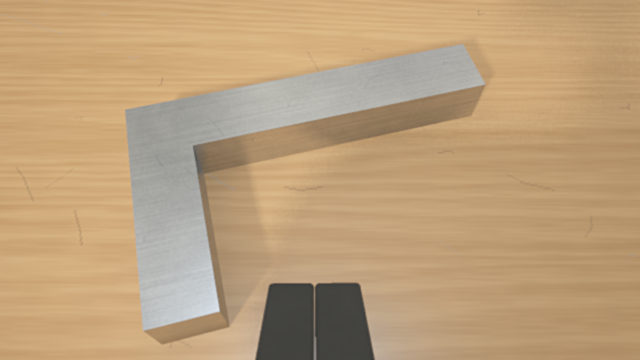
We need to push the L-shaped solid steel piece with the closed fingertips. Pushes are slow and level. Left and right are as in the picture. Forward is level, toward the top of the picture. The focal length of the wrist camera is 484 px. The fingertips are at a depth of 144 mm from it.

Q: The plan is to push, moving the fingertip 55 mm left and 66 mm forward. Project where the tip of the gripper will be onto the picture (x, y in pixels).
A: (165, 117)

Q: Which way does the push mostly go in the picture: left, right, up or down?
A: up

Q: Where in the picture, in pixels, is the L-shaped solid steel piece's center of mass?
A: (272, 148)

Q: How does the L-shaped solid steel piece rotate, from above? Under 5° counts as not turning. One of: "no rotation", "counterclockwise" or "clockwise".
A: clockwise

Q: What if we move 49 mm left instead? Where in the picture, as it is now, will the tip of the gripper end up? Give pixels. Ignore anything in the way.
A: (149, 295)
